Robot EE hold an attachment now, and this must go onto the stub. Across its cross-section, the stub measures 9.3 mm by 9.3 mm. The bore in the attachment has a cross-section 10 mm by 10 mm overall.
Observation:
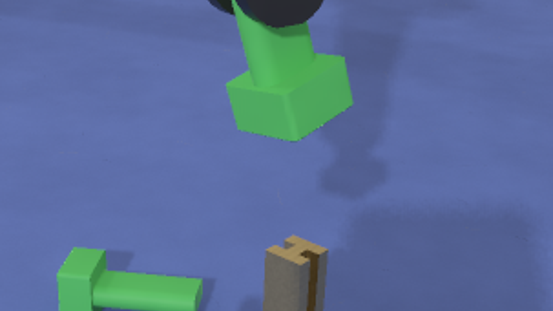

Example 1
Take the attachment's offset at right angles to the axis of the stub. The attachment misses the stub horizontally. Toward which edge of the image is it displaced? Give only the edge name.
left
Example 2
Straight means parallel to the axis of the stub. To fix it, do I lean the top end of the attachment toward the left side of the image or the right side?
Right side
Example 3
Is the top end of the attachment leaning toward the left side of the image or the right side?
Left side
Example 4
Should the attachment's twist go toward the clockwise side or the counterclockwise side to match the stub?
counterclockwise
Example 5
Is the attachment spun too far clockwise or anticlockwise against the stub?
clockwise
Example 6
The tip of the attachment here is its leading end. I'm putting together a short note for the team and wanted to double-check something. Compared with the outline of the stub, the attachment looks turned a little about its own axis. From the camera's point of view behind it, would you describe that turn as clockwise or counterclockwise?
Clockwise
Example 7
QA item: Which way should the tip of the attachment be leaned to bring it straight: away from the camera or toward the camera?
The tip should be leaned 4° toward the camera.
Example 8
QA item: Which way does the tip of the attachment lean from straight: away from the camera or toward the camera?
The tip leans 4° away from the camera.
